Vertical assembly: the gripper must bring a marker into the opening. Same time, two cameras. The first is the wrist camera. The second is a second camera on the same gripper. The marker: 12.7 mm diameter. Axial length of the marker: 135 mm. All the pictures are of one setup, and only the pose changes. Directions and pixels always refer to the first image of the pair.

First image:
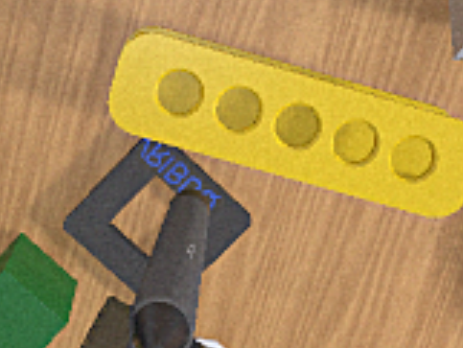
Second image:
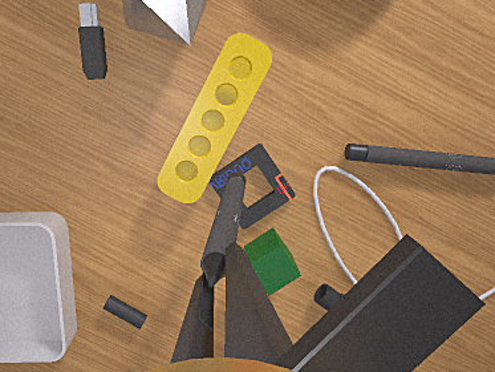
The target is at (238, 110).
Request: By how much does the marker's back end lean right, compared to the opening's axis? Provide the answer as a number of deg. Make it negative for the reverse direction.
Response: -5
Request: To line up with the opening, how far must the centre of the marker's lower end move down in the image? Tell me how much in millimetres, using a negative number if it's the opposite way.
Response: -29.0
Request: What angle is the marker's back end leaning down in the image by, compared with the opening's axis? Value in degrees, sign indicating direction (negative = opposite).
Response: -5
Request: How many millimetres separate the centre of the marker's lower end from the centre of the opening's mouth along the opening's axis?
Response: Unclear from this far: roughly 0 to 18 mm. A closer look would help.

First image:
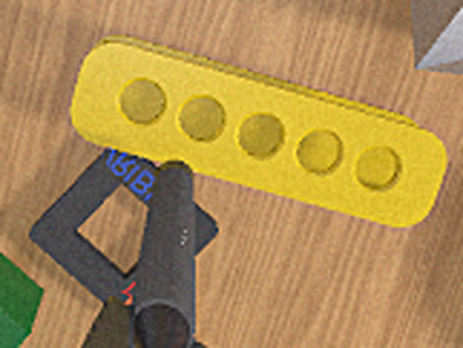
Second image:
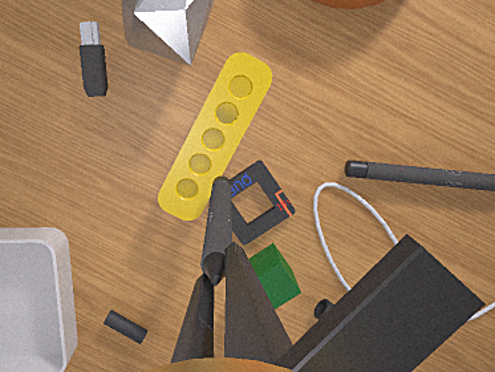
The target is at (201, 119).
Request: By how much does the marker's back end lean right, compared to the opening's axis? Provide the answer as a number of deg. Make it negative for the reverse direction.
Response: -2
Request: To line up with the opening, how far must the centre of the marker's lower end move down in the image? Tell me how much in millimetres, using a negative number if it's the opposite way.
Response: -17.0
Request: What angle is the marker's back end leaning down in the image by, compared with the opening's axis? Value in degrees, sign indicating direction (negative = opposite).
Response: -1
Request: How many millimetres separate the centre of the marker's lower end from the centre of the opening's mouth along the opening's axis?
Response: Unclear from this far: roughly 0 to 16 mm. A closer look would help.

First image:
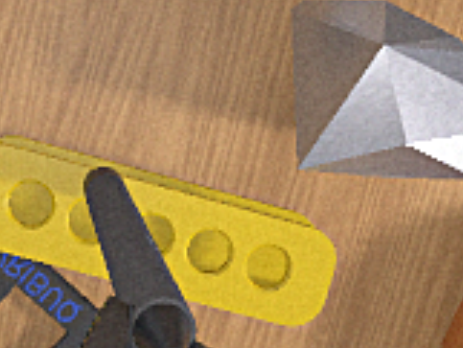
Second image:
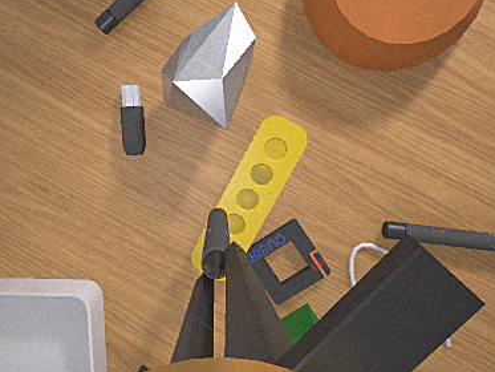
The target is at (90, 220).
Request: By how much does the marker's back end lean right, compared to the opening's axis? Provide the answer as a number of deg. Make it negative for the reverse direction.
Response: +6
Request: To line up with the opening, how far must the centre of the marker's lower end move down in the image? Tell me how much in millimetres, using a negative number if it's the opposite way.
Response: +11.7
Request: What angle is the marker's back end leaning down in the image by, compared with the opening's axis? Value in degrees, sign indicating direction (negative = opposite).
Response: +3
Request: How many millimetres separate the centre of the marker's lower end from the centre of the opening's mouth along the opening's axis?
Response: Unclear from this far: roughly 0 to 11 mm. A closer look would help.

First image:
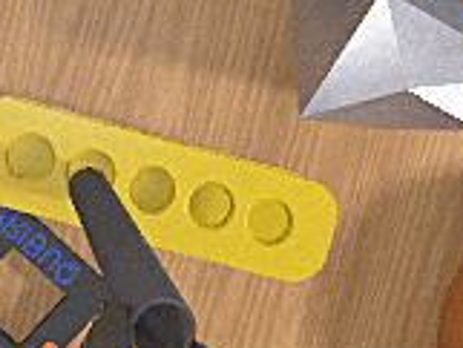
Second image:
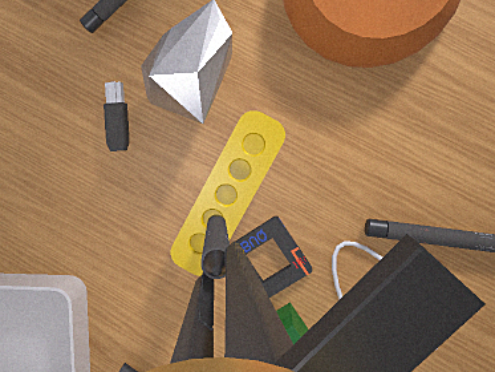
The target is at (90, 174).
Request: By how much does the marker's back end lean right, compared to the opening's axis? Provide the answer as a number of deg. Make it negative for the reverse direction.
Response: +6
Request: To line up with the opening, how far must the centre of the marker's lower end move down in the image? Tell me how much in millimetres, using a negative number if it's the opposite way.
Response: -3.5
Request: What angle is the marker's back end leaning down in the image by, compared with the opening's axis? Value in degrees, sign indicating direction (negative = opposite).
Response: +6
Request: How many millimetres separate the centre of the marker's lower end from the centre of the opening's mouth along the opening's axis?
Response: Unclear from this far: roughly 0 to 11 mm. A closer look would help.

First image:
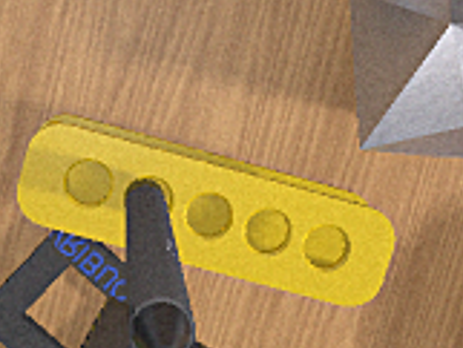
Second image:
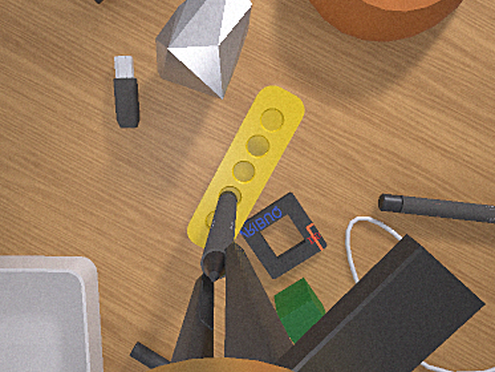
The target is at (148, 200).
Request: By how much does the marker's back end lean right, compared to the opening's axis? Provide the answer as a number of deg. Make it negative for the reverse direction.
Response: 0
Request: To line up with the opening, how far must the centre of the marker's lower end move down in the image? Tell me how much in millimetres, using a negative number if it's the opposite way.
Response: +1.1
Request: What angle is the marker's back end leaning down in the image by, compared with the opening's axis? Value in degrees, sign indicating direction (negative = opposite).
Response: 0
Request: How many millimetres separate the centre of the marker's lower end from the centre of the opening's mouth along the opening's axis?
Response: Unclear from this far: roughly 0 to 9 mm. A closer look would help.
